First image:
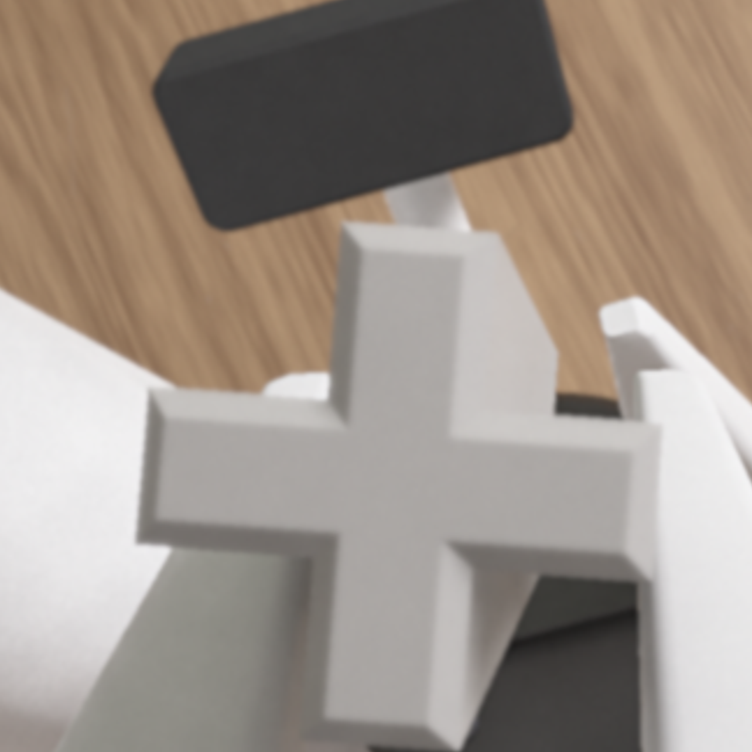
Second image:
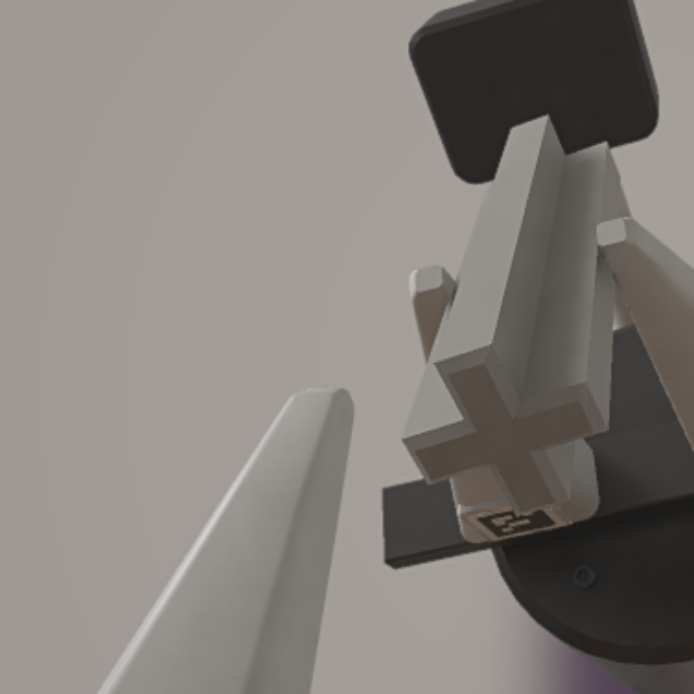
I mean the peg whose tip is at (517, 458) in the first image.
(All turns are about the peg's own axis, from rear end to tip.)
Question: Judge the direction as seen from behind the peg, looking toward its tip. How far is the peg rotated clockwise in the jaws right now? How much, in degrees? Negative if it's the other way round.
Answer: 5

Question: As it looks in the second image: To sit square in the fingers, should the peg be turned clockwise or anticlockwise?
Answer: Clockwise

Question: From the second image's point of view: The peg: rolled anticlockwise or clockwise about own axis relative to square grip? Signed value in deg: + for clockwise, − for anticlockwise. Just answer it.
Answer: -5

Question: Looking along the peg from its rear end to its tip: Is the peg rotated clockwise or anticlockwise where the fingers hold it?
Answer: Clockwise
